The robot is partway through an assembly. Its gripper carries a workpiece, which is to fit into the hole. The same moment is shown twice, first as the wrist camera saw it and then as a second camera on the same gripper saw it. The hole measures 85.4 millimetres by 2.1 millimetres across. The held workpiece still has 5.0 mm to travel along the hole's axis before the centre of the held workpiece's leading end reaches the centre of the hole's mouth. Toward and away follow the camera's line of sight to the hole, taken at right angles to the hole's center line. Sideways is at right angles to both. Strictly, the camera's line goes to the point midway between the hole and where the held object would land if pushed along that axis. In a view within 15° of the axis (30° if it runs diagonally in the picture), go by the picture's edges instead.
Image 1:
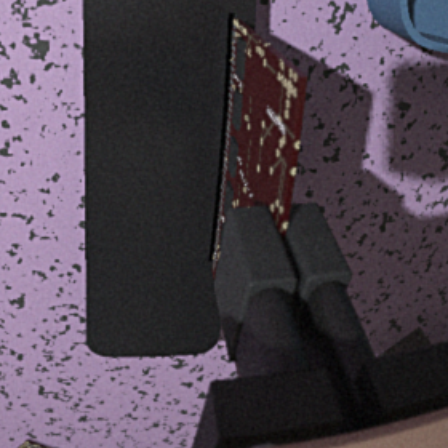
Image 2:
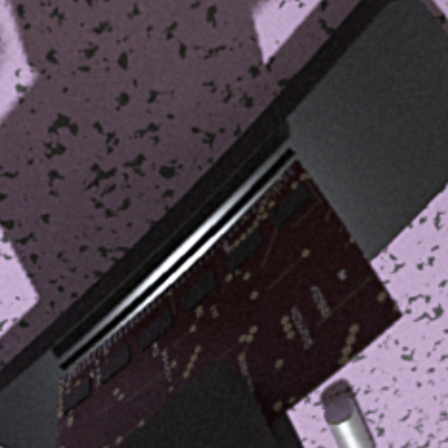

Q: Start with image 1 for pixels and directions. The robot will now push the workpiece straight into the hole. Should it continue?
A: Yes. It's lined up and straight, so slide it straight in.
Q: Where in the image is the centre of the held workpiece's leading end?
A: (226, 158)
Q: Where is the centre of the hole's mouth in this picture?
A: (223, 150)
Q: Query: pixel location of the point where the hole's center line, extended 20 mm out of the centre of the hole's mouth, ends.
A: (237, 180)
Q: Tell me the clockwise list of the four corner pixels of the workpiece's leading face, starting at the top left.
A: (233, 25), (238, 25), (217, 265), (212, 266)
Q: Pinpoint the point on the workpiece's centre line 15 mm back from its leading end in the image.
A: (237, 181)
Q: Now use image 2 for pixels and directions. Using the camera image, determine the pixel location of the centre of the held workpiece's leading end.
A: (172, 283)
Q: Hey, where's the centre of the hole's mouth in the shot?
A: (170, 272)
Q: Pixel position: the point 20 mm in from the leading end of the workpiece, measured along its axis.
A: (184, 335)
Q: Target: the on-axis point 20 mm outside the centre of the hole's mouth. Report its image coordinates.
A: (180, 321)
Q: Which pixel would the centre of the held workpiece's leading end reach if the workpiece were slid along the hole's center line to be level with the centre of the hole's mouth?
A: (170, 271)
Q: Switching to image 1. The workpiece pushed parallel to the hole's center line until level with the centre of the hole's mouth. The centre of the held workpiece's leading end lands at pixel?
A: (223, 151)
